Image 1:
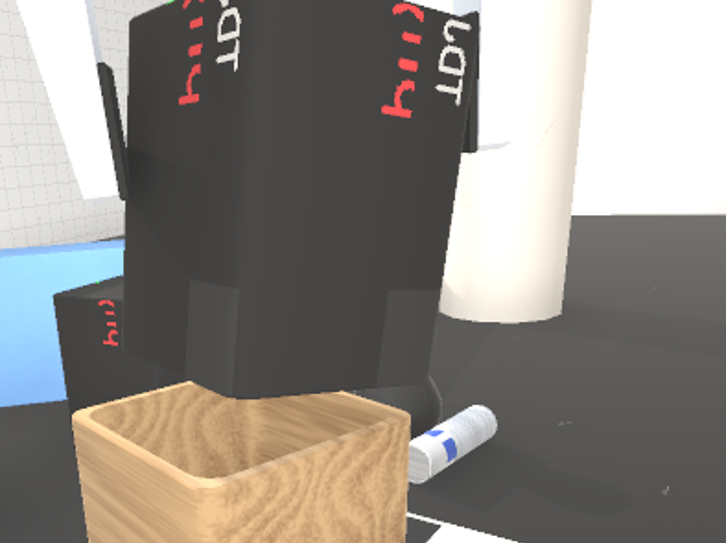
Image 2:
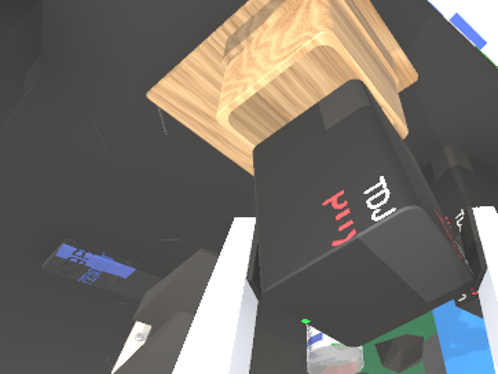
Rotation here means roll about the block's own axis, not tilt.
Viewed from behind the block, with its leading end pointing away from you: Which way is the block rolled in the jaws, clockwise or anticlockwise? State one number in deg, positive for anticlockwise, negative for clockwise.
29

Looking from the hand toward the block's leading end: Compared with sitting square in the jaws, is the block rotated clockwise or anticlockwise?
Anticlockwise

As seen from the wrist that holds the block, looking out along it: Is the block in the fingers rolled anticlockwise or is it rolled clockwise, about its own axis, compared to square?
Anticlockwise
